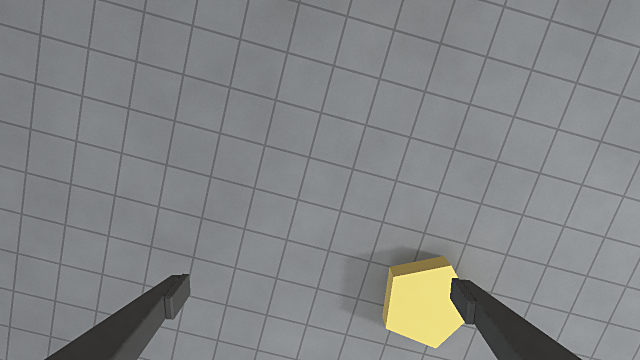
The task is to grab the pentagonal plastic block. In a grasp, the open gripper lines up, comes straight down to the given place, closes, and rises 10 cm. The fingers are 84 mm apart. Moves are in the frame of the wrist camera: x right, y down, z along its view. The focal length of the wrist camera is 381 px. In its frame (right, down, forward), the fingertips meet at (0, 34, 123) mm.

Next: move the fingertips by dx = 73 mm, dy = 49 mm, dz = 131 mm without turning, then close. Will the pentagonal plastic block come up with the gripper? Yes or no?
Yes

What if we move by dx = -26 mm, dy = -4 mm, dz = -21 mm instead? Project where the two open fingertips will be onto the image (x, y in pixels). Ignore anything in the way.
(64, 291) and (378, 297)

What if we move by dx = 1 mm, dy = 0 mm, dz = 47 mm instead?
(228, 254) and (415, 257)

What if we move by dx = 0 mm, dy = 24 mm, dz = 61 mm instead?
(233, 299) and (406, 302)

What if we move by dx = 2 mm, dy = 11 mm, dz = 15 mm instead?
(211, 302) and (442, 305)

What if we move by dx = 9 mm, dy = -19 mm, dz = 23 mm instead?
(233, 216) and (453, 220)

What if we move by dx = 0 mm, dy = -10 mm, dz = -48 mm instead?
(108, 298) and (533, 305)

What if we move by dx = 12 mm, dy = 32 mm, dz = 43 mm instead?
(251, 329) and (444, 332)
